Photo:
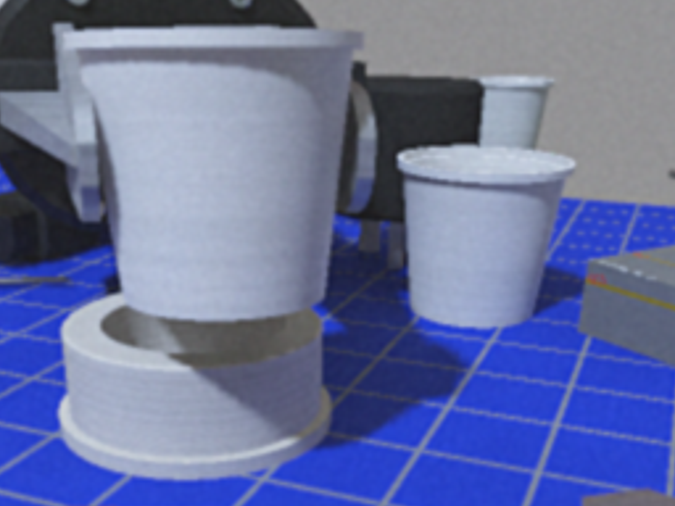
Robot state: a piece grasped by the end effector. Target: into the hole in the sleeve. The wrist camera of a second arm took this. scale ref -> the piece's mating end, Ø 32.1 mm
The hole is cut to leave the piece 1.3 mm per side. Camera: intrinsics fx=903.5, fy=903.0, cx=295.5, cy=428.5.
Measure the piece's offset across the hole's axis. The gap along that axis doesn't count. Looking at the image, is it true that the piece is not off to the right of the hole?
No
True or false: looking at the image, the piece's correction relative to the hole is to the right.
False
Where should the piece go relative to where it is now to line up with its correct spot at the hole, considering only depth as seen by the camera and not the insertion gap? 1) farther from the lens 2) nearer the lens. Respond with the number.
1
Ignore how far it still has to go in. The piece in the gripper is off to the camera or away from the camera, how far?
To the camera, 20.5 mm.
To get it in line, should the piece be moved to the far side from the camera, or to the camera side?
To the far side from the camera, 20.5 mm.
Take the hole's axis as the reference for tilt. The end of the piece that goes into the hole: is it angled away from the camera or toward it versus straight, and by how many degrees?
Toward the camera, 4°
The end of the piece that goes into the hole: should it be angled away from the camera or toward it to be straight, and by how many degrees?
Away from the camera, 4°
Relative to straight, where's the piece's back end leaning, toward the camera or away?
It's leaning away from the camera.
